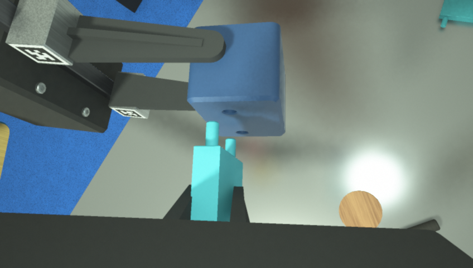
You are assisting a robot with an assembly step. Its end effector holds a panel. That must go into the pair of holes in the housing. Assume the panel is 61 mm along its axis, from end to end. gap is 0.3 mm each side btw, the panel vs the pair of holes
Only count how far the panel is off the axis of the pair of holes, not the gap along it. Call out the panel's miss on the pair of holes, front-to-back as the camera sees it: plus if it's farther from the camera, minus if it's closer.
-4 mm
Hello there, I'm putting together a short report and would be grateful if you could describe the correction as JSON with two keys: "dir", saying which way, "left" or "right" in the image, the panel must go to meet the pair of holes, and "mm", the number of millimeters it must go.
{"dir": "right", "mm": 6}
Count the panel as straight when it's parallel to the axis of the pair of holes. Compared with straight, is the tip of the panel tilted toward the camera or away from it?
The tip is tilted 2° toward the camera.
